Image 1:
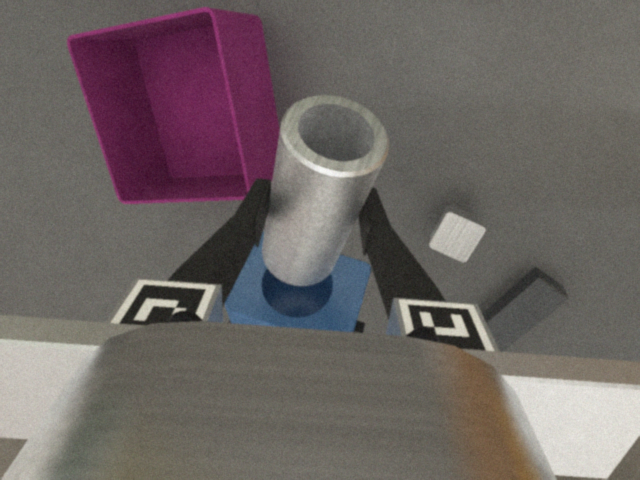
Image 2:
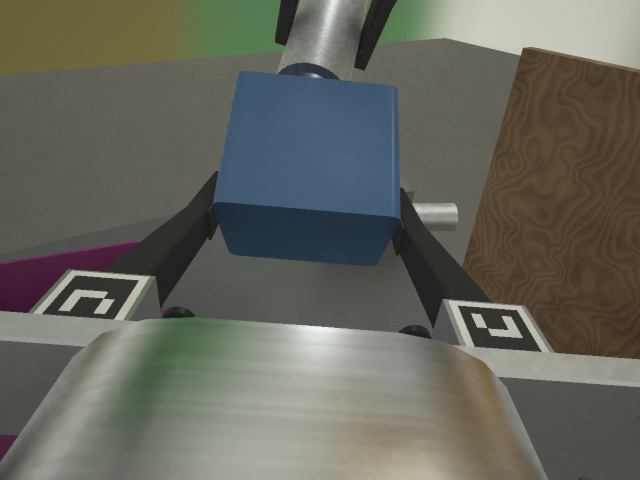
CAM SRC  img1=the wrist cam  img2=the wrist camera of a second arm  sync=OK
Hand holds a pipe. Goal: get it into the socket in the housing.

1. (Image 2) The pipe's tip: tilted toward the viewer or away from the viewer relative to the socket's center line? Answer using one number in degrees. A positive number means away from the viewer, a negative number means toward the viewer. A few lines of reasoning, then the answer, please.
Tip at (310, 94)
50 mm back along its center line: (331, 14)
If it were straight, that would be at (318, 6)
The difference has a component of 5.4 px away from the viewer
At about 2.02 px/mm, that's 5.4 / 2.02 = 2.7 mm
Its tail end leans asin(2.7 / 50) = 3° that way, so its tip points toward the viewer
Final answer: -3
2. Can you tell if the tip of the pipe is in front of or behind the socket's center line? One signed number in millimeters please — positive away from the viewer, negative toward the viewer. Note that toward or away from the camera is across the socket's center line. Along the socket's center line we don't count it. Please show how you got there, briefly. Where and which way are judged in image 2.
Image 2: tip at (310, 94), socket at (311, 118)
Image 1: tip at (299, 251), socket at (297, 283)
Let g be the gap along the axis, d the offset away from image 2's camera, and s the offset to the right in image 2
s ≈ -1.2 mm
In image 2 it looks 9.2 mm out along the axis: 0.77 g - 0.64 d = 9.2
In image 1 it looks 12.4 mm out along the axis: 0.42 g + 0.87 d - 0.27 s = 12.4
Solving: g = 16.8 mm, d = 5.8 mm
Final answer: +5.8
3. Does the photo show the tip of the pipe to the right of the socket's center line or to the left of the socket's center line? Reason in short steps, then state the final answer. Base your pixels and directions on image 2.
Tip at (310, 94), socket at (311, 118)
Gap along the axis ≈ 16.8 mm
Pushed straight in, it lands at (306, 128)
Its miss has a component of 3.3 px to the left
Scale that way ≈ 2.69 px/mm
Offset = 3.3 / 2.69 = 1.2 mm
Final answer: left
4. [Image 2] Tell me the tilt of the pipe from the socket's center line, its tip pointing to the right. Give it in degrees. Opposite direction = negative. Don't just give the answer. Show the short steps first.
Tip at (310, 94)
50 mm back along its center line: (331, 14)
If it were straight, that would be at (318, 6)
The difference has a component of 14.1 px to the right
At about 2.24 px/mm, that's 14.1 / 2.24 = 6.3 mm
Its tail end leans asin(6.3 / 50) = 7° that way, so its tip points to the left
Final answer: -7
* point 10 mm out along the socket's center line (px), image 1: (297, 273)
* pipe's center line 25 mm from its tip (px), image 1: (310, 216)
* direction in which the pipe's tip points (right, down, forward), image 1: [-0.19, 0.51, 0.84]
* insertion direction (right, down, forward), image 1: [-0.06, 0.51, 0.86]
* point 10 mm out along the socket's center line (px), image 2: (312, 97)
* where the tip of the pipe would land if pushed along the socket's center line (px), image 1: (299, 270)
